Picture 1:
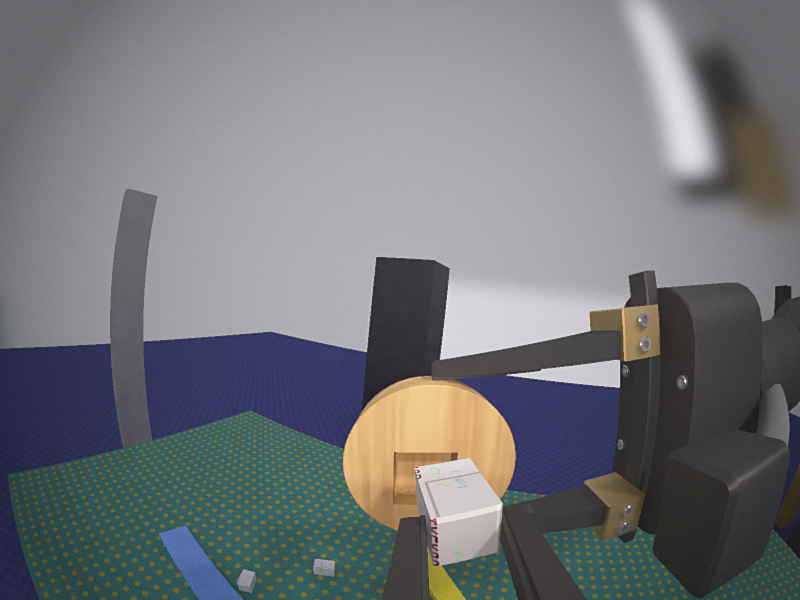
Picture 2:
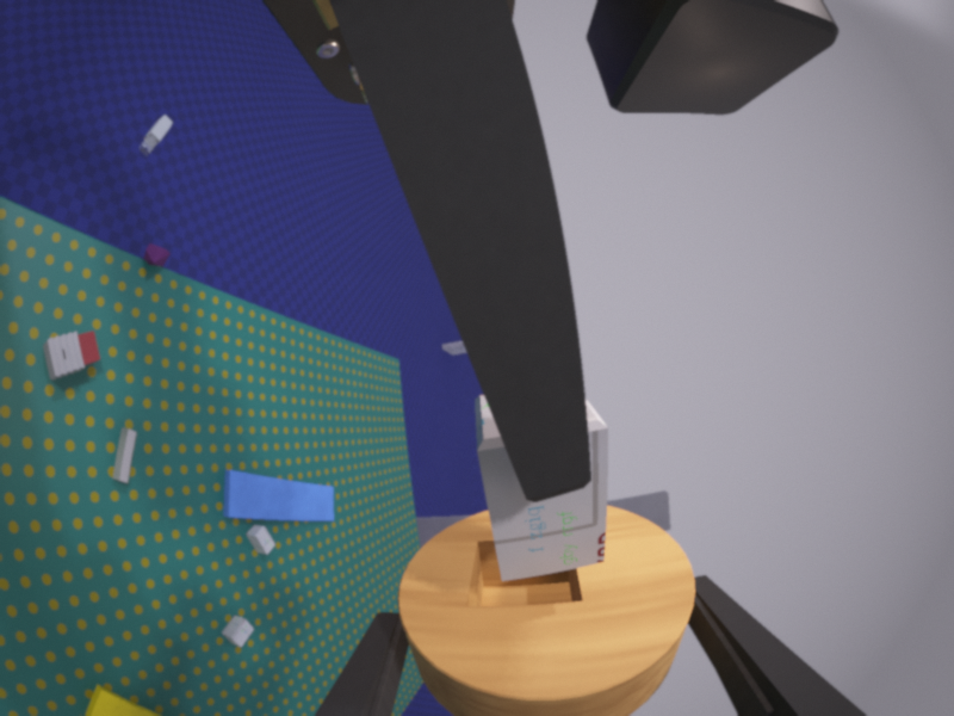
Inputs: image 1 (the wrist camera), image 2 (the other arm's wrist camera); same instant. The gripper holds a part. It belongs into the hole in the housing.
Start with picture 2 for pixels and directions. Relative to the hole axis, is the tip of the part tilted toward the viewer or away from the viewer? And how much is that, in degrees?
away, 8 deg
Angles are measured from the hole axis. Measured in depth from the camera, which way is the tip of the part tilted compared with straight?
Away from the camera
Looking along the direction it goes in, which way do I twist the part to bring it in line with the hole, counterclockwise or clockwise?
Twist it 6° clockwise.
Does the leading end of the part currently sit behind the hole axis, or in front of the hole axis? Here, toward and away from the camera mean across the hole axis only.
in front
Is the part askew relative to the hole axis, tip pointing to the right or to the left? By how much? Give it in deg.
right, 3 deg
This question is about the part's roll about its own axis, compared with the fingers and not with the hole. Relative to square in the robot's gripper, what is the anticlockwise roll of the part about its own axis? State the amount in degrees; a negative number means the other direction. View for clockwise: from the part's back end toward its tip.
0
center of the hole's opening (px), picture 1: [424, 480]
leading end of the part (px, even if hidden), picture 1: [442, 484]
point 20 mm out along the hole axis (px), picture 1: [427, 516]
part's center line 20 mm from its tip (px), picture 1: [463, 528]
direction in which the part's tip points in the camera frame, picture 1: [-0.10, 0.04, 0.99]
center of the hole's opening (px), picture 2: [524, 569]
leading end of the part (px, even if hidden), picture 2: [545, 542]
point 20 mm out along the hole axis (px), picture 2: [518, 474]
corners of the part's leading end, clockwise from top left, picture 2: [501, 522], [575, 509], [596, 562], [508, 579]
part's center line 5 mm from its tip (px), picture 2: [543, 520]
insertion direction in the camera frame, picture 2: [0.10, 0.99, 0.14]
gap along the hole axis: 9.4 mm
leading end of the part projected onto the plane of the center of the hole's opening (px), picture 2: [546, 583]
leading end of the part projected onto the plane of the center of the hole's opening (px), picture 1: [439, 469]
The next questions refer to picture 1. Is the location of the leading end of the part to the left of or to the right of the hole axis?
right
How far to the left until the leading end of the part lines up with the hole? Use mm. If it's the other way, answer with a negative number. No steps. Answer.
4.9
